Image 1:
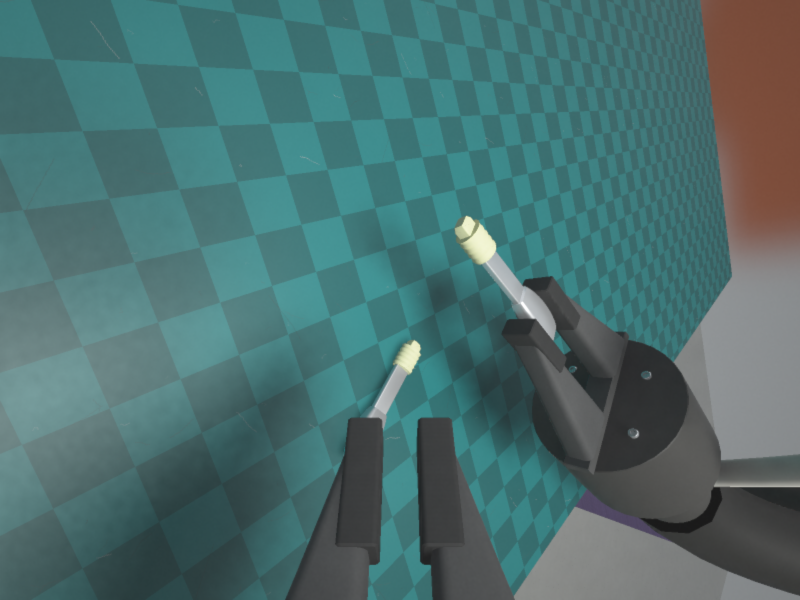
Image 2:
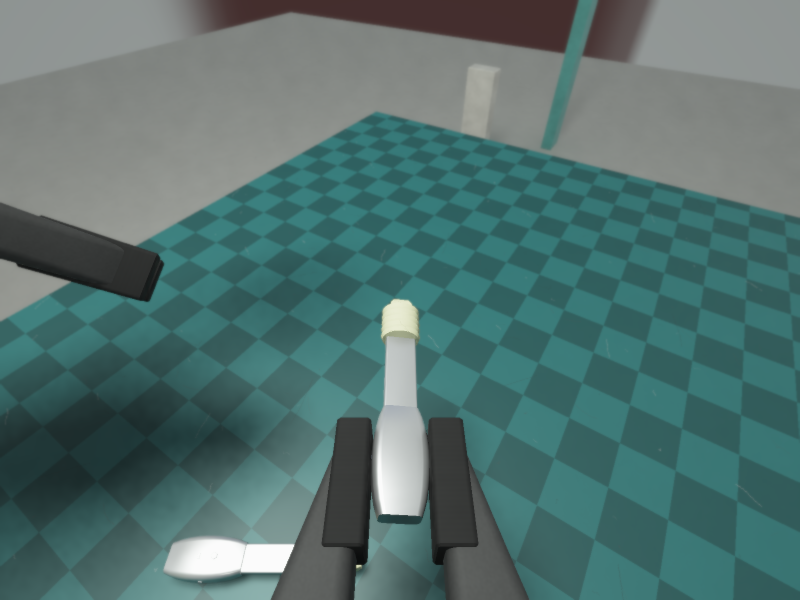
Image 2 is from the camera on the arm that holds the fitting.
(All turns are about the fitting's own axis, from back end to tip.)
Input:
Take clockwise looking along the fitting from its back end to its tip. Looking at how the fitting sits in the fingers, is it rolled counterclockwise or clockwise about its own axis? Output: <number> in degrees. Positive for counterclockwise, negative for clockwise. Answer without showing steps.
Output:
-8
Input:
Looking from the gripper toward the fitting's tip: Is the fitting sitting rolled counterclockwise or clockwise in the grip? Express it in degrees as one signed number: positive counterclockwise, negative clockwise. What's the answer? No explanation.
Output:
-8
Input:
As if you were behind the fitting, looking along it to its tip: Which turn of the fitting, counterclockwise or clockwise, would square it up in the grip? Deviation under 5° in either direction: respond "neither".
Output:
Counterclockwise
